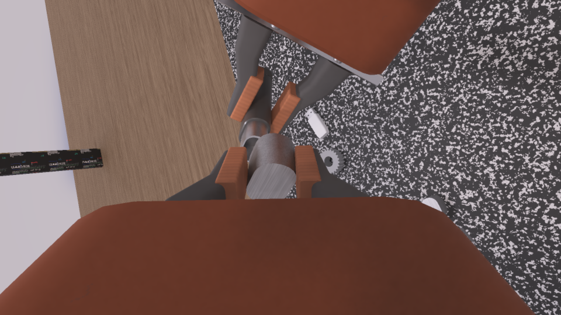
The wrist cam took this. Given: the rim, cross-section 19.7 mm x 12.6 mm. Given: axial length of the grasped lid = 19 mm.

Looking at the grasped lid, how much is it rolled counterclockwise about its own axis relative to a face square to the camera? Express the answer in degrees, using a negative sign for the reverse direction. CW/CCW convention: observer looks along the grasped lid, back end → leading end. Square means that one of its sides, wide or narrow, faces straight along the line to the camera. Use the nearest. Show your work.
Across its leading end, its midline runs from [253, 148] to [289, 159]
Square to the camera, that would run from [252, 153] to [290, 154]
So it's rolled about 20° clockwise
=> -20

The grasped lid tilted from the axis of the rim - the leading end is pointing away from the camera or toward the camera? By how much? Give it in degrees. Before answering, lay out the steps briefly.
If it were straight, the grasped lid would be seen about 41° from end-on
It's seen about 42° from end-on
Its back end leans 42 - 41 = 1° away from the camera, so its leading end points toward the camera
=> toward, 1 deg

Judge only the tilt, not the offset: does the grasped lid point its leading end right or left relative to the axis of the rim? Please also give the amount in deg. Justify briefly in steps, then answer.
Leading end at [271, 153]
10 mm back along its center line: [271, 169]
If it were straight, that would be at [271, 169]
The difference has a component of 0.1 px right
At about 2.37 px/mm, that's 0.1 / 2.37 = 0.0 mm
Its back end leans asin(0.0 / 10) = 0° that way
=> 0 deg

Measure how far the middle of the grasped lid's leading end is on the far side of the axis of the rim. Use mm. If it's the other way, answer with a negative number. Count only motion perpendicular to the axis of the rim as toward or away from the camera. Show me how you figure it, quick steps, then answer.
Leading end at [271, 153], rim at [252, 149]
Gap along the axis ≈ 25.7 mm
Pushed straight on, it lands at [272, 120]
Its miss has a component of 30.0 px toward the camera
Scale that way ≈ 1.49 px/mm
Offset = 30.0 / 1.49 = 20.1 mm
=> -20.1

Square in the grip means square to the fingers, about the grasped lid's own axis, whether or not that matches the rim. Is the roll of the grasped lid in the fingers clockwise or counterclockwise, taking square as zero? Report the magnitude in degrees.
clockwise, 23 deg
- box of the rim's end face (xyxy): [239, 135, 266, 162]
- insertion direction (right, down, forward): [0.00, -0.66, 0.75]
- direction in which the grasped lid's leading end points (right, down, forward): [0.00, -0.68, 0.74]
